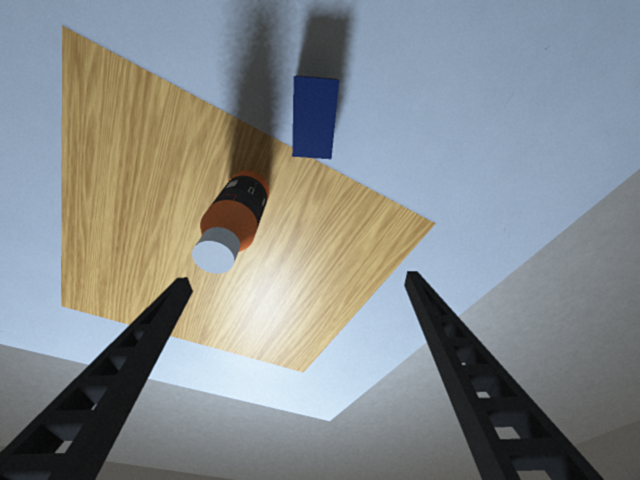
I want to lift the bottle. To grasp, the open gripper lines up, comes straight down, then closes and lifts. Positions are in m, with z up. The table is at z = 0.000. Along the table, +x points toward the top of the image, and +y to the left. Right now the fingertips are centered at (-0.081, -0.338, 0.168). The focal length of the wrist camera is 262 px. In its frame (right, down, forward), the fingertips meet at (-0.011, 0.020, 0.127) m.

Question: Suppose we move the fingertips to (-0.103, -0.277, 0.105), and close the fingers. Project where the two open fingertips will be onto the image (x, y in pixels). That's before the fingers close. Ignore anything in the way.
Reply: (148, 247) and (291, 243)

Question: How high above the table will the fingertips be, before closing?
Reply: 0.105 m

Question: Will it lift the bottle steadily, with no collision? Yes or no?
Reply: Yes

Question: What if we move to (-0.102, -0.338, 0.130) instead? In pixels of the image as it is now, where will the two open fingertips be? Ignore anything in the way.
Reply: (222, 267) and (382, 263)

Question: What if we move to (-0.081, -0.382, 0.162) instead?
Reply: (283, 275) and (489, 269)

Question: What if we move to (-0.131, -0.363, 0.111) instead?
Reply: (269, 281) and (404, 277)

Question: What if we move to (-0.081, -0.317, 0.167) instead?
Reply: (146, 284) and (361, 278)
